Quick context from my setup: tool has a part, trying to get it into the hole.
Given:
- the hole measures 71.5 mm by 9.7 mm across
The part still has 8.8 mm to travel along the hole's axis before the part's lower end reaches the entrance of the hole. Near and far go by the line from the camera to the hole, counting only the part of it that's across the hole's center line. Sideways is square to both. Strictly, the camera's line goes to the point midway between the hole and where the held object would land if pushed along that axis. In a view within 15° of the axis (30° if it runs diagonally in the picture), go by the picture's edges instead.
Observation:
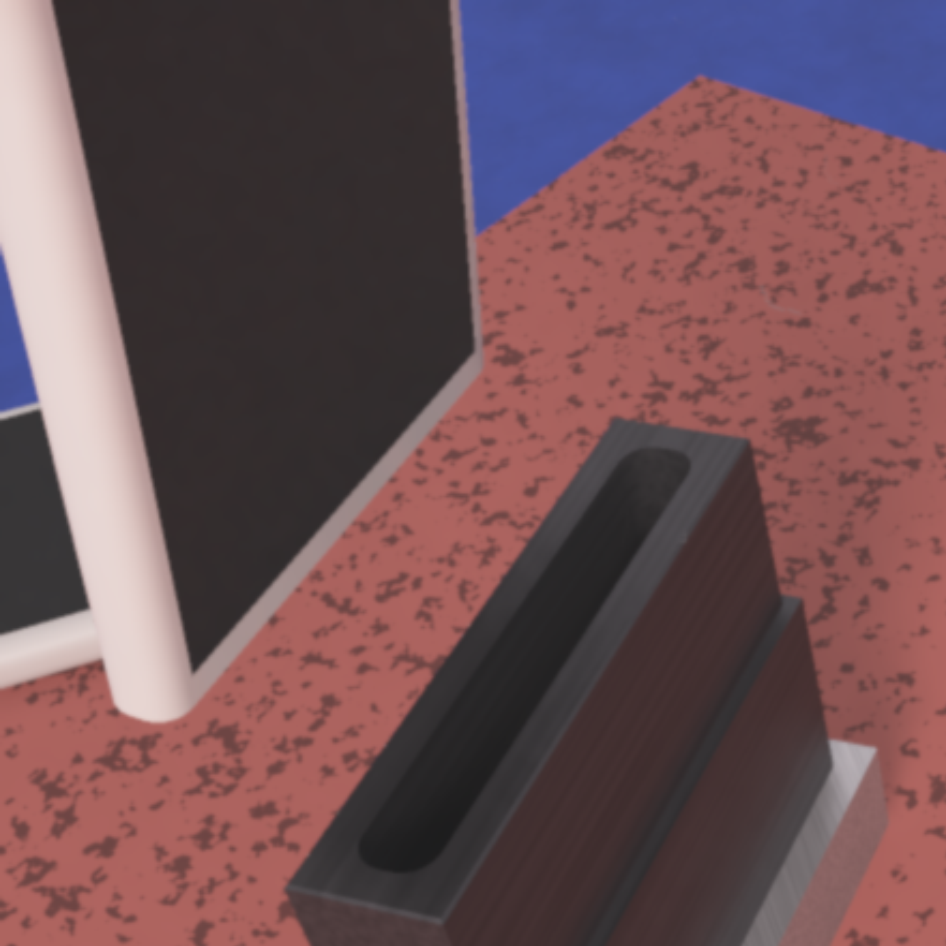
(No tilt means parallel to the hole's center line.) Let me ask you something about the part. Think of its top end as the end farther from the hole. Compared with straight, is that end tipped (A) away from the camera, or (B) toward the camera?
B

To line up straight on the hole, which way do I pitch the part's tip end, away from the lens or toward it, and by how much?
Toward the lens, 5.1°

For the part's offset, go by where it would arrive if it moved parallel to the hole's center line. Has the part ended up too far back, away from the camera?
Yes

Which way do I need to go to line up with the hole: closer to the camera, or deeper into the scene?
Closer to the camera.

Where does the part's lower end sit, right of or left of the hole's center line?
left

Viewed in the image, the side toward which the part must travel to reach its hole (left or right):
Right

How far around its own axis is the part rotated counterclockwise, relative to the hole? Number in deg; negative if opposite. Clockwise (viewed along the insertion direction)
-0.7

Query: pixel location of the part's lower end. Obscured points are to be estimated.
(315,521)

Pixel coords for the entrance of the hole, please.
(537,640)

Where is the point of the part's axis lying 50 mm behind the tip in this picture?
(262,159)

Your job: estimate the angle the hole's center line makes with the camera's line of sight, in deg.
48.5°

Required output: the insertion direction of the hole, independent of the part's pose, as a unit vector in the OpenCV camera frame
[0.07, 0.72, 0.69]

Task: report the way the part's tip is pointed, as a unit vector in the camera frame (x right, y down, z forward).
[-0.11, 0.70, 0.71]

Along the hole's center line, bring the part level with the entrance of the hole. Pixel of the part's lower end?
(335,576)

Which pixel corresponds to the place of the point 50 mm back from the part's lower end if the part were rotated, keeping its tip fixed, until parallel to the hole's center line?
(175,152)

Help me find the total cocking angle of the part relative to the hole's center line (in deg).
10.5°
